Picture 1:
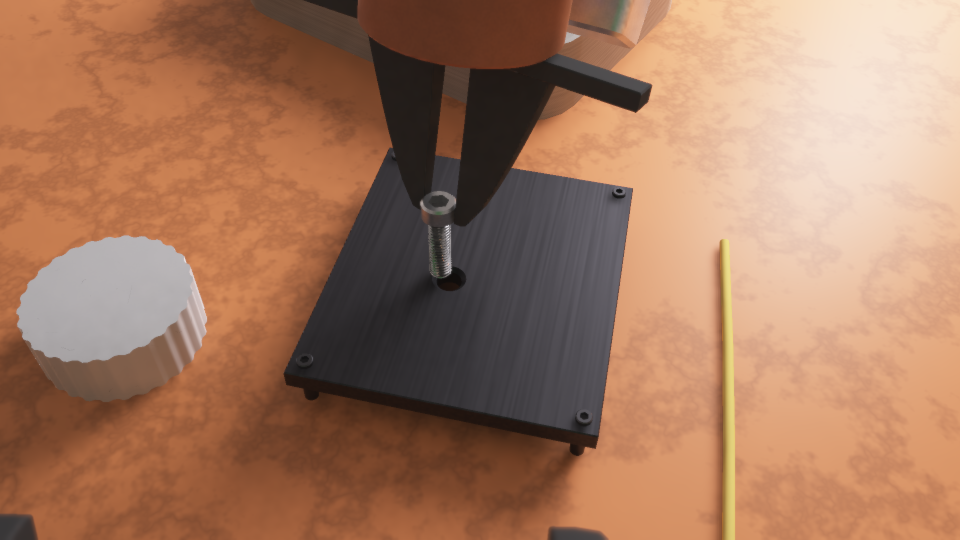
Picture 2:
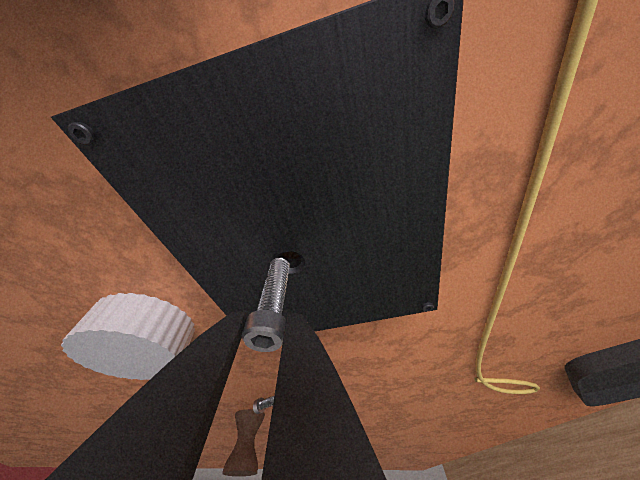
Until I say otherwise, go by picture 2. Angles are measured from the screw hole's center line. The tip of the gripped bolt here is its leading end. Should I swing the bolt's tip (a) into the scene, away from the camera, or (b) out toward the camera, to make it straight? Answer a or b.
b
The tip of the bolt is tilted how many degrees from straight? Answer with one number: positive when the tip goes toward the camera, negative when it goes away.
-2°
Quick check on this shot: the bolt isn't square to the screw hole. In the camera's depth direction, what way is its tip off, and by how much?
Away from the camera, 2°
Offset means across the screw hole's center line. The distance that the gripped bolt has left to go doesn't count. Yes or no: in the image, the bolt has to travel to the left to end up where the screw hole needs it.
No
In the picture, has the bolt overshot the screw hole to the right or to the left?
It has overshot to the left.
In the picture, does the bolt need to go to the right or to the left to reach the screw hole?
It needs to go to the right.
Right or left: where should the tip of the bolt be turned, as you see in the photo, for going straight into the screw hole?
left
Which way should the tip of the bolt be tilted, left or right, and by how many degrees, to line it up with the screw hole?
Left, 3 degrees
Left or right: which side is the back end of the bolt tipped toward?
Left
